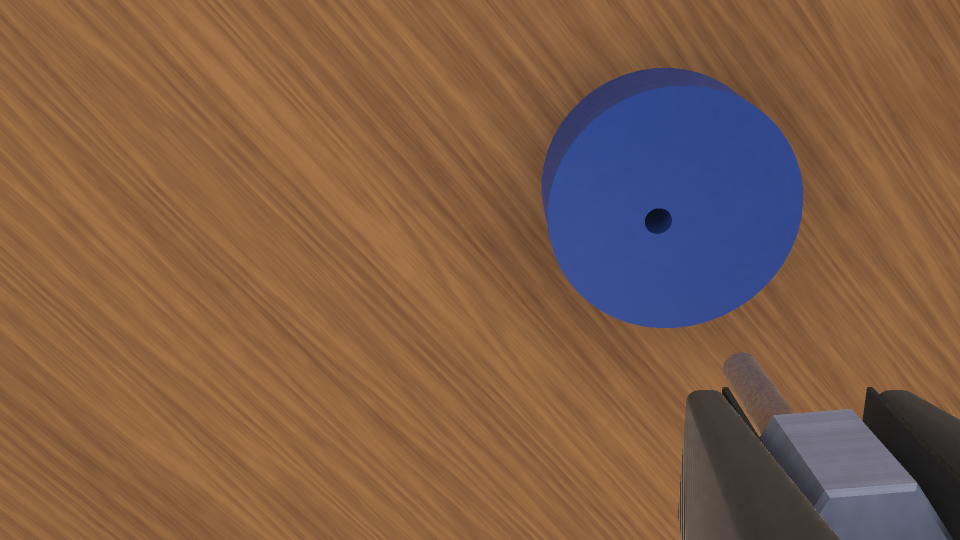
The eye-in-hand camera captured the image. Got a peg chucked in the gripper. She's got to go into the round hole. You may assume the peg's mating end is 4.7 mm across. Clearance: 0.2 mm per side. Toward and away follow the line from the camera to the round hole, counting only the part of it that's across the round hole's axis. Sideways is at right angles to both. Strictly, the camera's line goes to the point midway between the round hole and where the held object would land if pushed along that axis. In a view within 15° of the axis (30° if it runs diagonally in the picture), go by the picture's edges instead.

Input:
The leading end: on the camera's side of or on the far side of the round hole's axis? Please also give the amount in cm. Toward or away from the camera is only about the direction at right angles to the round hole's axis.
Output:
far side, 0.30 cm
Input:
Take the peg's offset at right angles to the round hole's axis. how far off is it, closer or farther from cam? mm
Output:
farther, 3.0 mm
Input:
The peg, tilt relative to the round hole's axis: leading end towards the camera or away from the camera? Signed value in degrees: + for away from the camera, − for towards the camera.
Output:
4
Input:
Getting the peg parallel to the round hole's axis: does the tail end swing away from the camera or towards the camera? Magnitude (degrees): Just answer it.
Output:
away, 4 degrees
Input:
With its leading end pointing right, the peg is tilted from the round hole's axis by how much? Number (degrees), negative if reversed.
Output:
-3
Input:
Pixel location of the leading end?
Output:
(740, 368)
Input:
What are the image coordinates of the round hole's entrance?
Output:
(658, 221)
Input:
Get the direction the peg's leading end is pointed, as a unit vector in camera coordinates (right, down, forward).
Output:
[0.00, -0.29, 0.96]
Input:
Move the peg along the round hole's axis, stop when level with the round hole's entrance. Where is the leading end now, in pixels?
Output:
(664, 234)
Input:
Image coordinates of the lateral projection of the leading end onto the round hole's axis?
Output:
(731, 351)
